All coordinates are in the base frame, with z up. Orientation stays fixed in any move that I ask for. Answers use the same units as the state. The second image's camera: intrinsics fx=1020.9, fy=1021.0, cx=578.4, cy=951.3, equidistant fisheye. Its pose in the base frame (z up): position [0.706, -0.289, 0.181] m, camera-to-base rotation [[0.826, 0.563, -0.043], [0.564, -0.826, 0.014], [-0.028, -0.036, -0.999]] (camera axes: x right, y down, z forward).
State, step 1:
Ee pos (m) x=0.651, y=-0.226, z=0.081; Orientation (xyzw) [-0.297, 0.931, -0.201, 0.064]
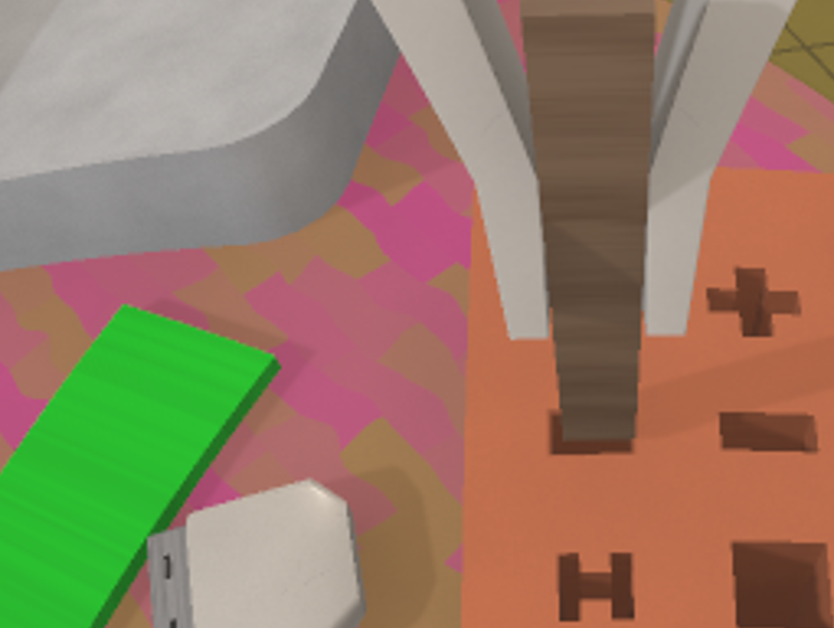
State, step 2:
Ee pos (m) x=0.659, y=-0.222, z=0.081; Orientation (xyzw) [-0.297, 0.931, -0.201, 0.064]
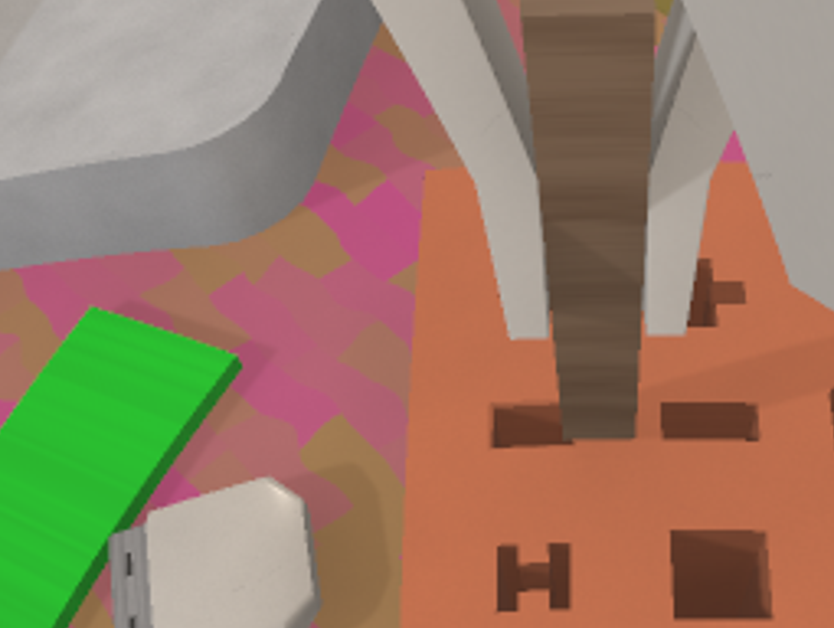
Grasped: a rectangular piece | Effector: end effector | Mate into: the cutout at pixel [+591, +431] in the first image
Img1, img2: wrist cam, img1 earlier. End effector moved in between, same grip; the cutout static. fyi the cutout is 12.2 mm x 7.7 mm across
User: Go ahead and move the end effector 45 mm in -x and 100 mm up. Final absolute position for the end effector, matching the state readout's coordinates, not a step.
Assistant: x=0.614, y=-0.222, z=0.181
